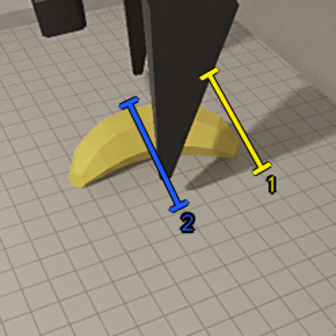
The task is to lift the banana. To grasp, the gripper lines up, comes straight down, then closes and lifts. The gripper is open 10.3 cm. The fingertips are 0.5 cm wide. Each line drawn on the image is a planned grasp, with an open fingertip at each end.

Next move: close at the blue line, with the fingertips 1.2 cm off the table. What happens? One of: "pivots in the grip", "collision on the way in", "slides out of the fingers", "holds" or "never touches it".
holds
